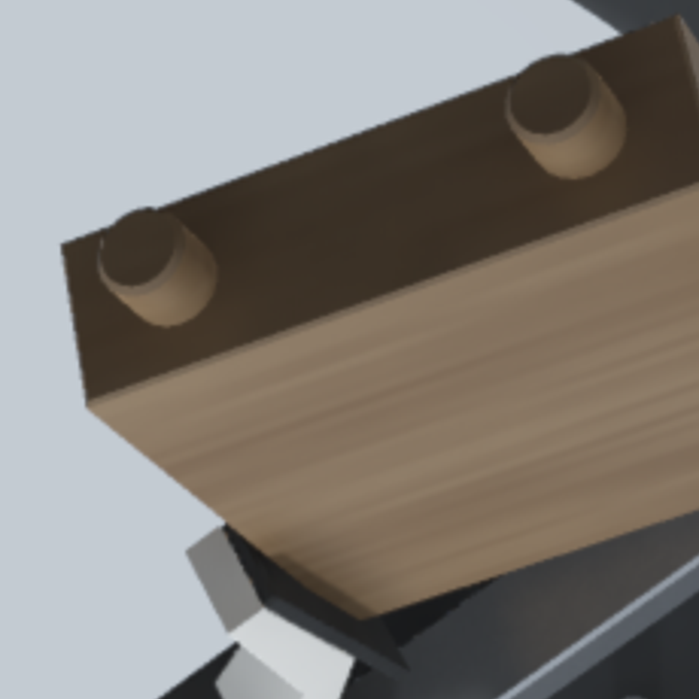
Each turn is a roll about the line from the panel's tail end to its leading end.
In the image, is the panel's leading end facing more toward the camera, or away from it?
toward

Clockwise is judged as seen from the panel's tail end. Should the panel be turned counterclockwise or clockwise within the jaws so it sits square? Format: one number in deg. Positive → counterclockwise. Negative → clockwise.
-17
